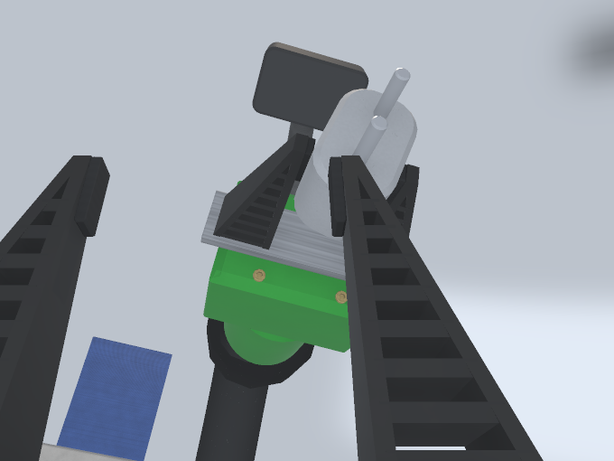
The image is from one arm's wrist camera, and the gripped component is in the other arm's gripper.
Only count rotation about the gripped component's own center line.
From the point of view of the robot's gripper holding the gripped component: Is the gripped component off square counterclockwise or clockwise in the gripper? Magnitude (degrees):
13 degrees counterclockwise
